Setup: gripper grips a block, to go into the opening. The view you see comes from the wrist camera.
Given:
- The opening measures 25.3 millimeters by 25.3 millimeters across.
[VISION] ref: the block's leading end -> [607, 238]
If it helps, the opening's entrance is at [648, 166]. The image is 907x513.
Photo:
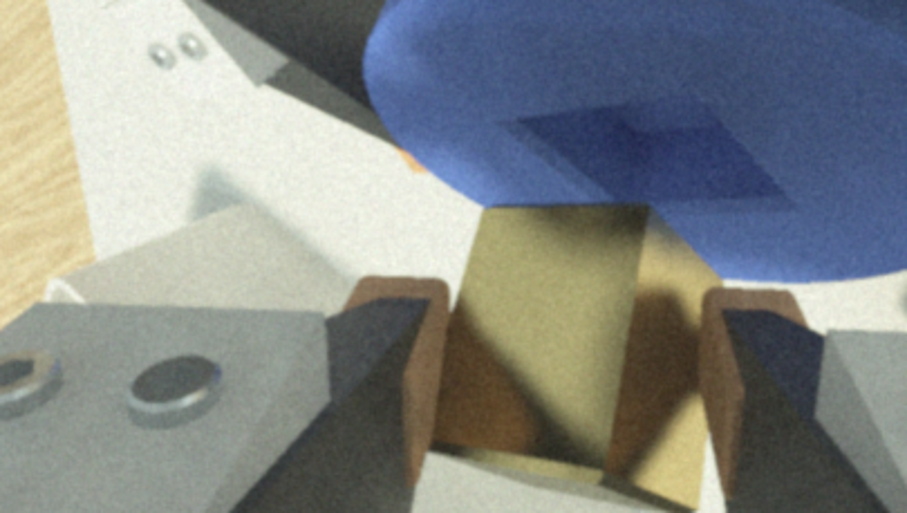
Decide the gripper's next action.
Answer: Twist the block 6 degrees counterclockwise, as seen from its rear end. Shift the block 2.9 mm right and 4.3 mm farther from the camera. Then slide it straight in.
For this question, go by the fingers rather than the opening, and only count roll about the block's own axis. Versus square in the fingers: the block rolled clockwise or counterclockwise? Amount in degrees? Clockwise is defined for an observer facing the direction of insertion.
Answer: 30 degrees counterclockwise
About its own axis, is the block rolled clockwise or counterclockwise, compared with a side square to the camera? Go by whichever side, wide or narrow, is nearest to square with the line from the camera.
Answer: Counterclockwise
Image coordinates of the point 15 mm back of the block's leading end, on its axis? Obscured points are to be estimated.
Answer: [579, 378]
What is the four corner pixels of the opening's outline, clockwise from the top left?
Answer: [508, 126], [691, 102], [787, 207], [618, 213]
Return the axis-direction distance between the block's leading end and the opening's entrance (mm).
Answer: 11.5
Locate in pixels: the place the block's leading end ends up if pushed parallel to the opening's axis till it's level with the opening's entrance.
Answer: [628, 146]
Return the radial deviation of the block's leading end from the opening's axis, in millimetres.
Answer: 5.2
